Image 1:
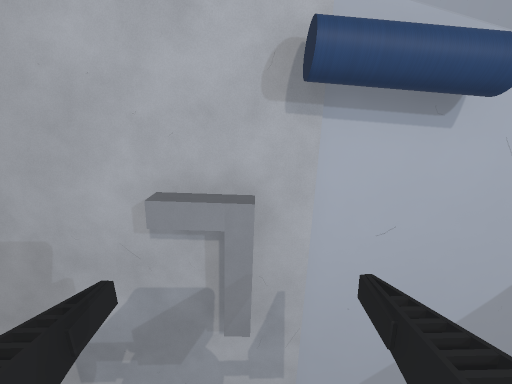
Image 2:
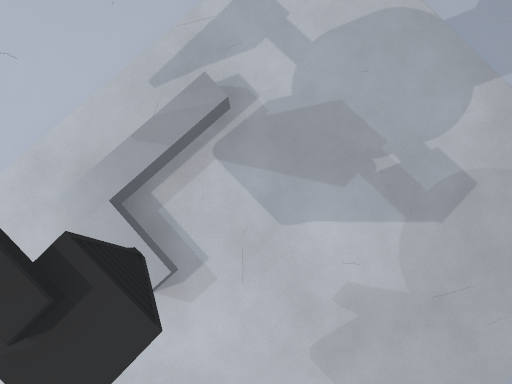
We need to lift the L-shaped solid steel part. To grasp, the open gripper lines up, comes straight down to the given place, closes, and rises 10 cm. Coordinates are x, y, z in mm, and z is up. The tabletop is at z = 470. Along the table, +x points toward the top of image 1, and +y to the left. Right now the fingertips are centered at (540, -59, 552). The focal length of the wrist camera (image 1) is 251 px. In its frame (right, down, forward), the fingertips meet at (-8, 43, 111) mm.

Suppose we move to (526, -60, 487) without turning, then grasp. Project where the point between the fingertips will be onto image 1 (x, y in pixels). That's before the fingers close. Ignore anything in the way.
(244, 246)

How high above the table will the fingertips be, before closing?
17 mm

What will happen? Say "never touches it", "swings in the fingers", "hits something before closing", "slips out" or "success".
success

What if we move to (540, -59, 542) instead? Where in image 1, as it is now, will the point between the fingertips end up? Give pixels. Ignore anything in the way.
(238, 275)

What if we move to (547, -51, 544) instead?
(219, 265)

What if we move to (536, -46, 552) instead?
(206, 295)
